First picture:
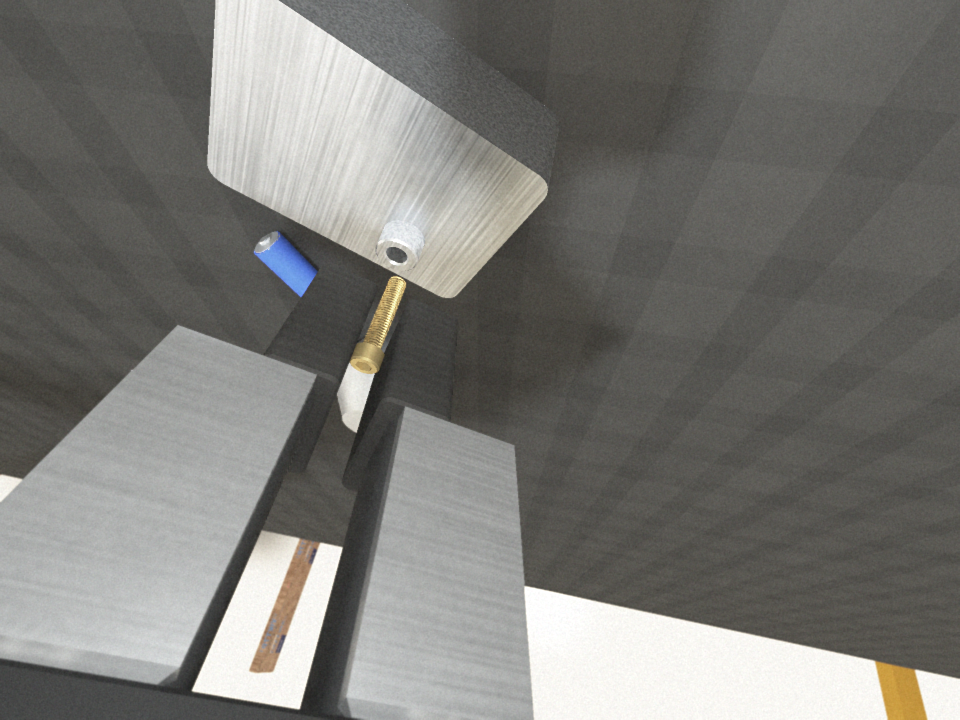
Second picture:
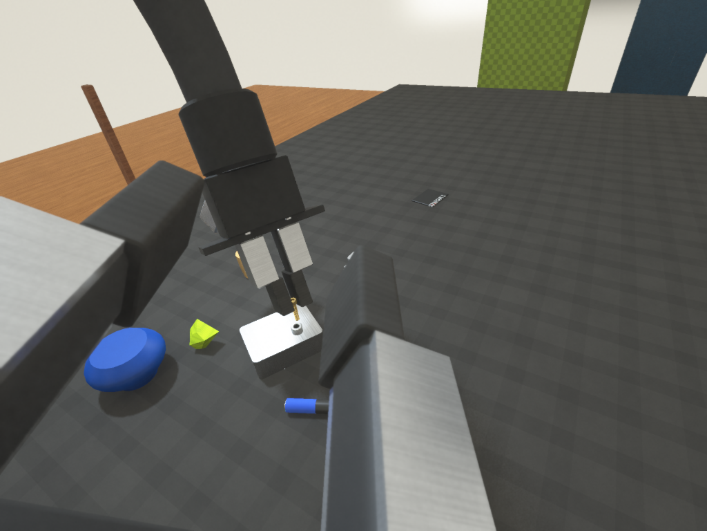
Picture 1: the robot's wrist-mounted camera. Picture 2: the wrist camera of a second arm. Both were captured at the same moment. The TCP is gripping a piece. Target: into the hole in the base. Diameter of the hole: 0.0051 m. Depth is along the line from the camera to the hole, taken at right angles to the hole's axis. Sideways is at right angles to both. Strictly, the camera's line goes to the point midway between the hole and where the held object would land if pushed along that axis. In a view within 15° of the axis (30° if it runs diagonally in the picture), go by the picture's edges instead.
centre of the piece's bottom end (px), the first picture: (398, 282)
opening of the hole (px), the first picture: (396, 256)
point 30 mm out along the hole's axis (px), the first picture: (352, 363)
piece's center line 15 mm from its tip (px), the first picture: (376, 334)
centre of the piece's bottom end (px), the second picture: (297, 319)
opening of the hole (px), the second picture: (296, 326)
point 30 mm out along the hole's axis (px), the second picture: (290, 301)
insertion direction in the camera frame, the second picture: [0.07, 0.80, 0.60]
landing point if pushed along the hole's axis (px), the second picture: (298, 324)
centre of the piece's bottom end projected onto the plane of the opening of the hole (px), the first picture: (406, 260)
